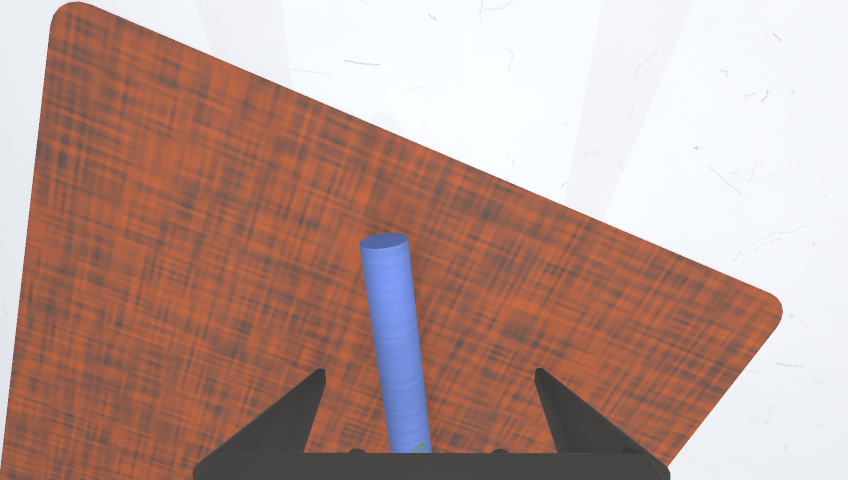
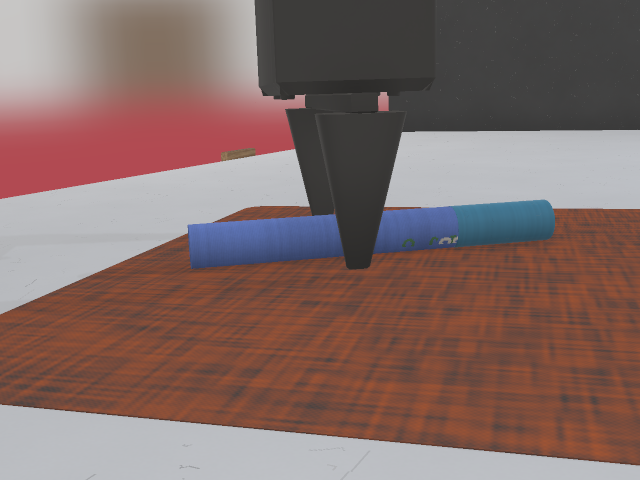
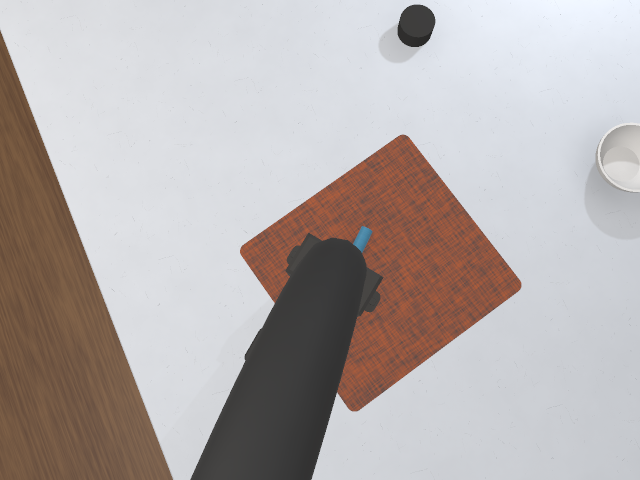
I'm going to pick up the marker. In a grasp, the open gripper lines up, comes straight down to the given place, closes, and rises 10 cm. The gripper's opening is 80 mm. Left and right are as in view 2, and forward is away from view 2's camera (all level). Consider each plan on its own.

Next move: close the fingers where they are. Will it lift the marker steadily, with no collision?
Yes

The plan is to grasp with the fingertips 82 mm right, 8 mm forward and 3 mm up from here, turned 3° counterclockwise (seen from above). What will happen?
It's held firmly, and lifts cleanly.

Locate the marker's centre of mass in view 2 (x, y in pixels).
(377, 232)
